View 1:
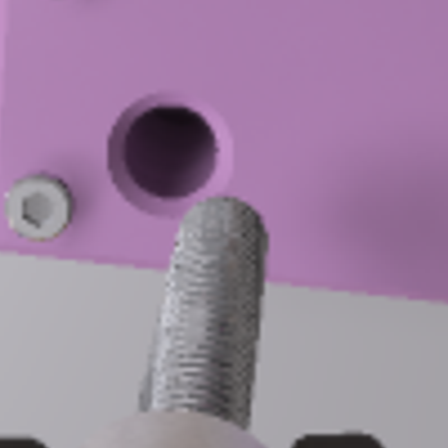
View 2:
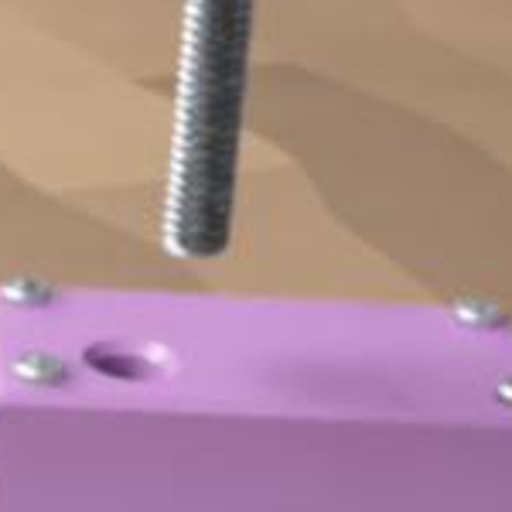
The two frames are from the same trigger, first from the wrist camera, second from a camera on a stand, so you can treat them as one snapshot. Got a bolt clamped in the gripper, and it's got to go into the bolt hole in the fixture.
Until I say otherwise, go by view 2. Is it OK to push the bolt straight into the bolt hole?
Not yet. Swing the bolt's rear end 5.7° to the far side, pivoting on its tip. Shift the bolt 0.58 cm left and 0.15 cm to the far side. Then guide it straight in.
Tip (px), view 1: [223, 237]
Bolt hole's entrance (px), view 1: [170, 156]
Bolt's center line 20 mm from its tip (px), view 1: [207, 332]
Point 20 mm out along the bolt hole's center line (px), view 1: [161, 212]
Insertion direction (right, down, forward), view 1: [0.03, -0.43, 0.90]
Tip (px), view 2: [195, 245]
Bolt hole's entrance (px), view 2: [131, 359]
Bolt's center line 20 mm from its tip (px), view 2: [211, 88]
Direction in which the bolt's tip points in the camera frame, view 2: [-0.03, 0.84, 0.54]
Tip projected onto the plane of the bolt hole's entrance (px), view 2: [179, 370]
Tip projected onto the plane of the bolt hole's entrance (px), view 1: [225, 188]
